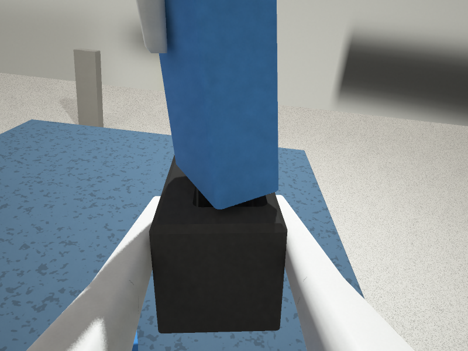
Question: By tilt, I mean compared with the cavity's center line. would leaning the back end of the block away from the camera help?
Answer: yes

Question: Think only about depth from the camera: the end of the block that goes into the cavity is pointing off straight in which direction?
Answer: Away from the camera

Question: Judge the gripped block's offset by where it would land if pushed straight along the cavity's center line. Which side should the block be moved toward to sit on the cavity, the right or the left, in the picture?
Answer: right

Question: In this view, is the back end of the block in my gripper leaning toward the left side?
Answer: Yes

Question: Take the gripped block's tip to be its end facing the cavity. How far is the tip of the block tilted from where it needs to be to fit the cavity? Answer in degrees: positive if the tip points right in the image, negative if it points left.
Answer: +4°

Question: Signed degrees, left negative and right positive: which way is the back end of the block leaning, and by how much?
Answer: -4°

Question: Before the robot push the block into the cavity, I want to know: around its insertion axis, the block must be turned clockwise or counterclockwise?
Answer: Clockwise

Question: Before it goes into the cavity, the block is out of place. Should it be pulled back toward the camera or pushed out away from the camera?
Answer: Pushed out

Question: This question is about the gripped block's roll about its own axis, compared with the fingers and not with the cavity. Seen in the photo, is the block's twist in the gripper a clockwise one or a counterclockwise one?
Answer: It's a counterclockwise twist.

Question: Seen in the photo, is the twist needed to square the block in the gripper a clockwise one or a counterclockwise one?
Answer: It's a clockwise twist.

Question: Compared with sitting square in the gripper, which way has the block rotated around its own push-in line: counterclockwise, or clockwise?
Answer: It has rotated counterclockwise, by 10 degrees.
